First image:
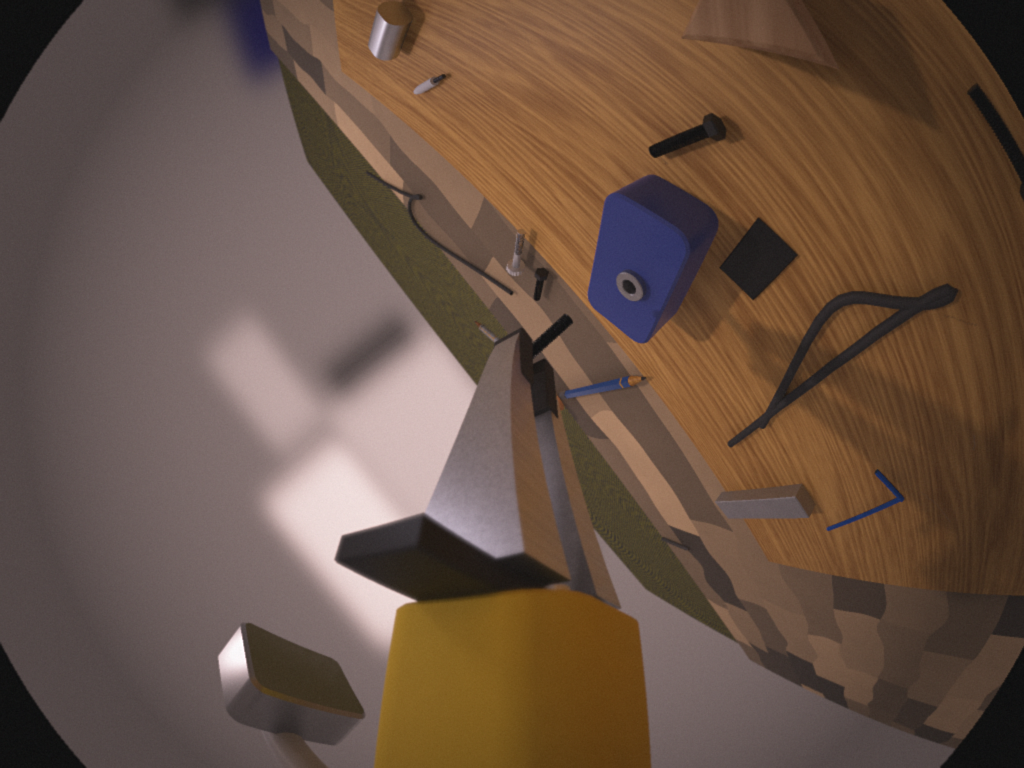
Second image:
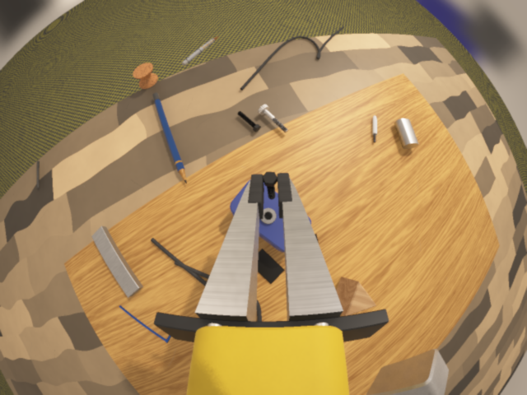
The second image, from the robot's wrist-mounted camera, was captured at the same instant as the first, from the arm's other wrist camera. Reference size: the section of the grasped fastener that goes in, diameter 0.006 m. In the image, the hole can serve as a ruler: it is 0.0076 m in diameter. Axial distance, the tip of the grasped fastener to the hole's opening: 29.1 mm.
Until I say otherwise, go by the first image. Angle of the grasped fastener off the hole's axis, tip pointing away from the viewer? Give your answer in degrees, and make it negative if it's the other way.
-11.2

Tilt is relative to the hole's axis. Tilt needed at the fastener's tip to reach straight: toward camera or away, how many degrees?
Away, 11.2°

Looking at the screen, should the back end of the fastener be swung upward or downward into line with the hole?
upward

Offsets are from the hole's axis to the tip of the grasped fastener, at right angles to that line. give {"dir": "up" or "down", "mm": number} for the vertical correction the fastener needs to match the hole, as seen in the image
{"dir": "down", "mm": 6.1}

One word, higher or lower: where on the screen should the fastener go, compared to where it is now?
lower

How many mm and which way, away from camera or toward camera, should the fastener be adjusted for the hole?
10.3 mm toward the camera.

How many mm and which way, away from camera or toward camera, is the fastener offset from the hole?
10.3 mm away from the camera.
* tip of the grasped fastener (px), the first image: (568, 318)
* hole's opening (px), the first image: (628, 287)
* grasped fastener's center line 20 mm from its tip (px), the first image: (535, 348)
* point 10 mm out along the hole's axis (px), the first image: (615, 298)
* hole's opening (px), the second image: (268, 215)
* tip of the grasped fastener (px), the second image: (271, 196)
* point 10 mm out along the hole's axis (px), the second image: (269, 214)
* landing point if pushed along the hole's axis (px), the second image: (268, 203)
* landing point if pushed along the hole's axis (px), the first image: (609, 285)

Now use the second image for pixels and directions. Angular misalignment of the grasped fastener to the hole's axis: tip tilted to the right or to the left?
right
